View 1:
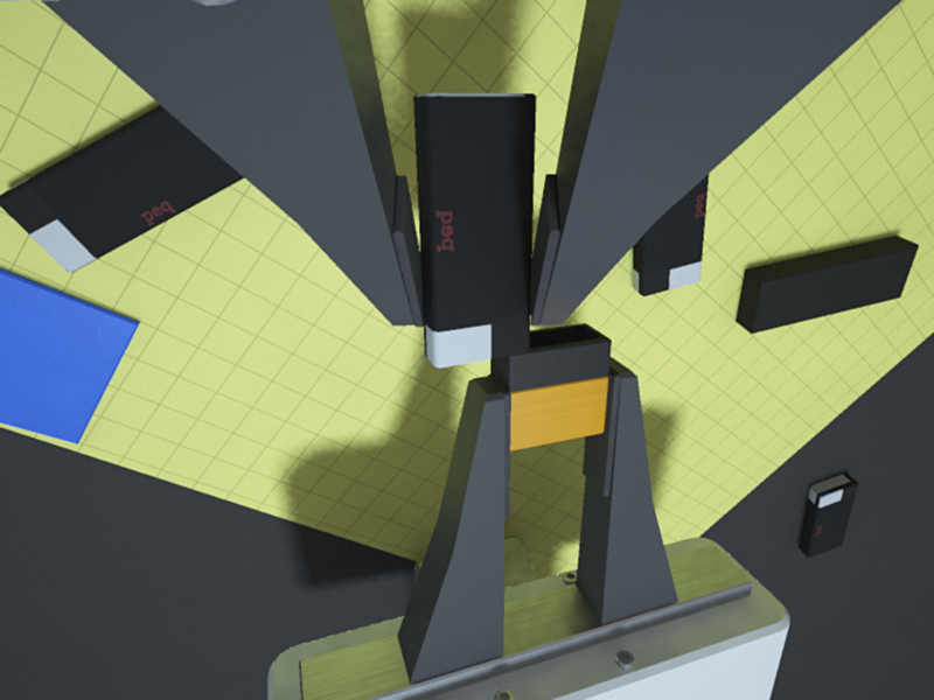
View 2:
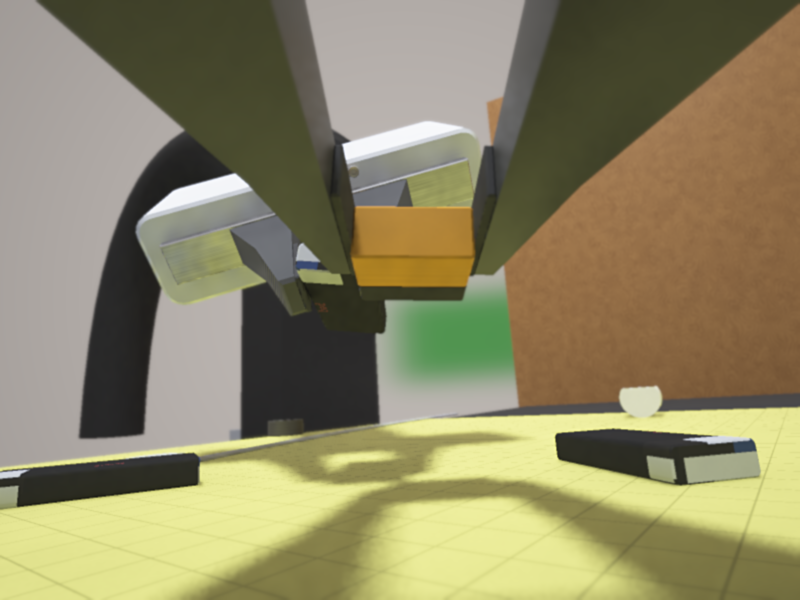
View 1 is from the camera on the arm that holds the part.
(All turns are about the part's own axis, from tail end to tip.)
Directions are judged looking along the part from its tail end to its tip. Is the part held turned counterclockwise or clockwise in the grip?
counterclockwise
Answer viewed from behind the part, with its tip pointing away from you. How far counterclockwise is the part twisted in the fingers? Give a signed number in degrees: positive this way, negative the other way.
23
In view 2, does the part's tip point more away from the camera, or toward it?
toward
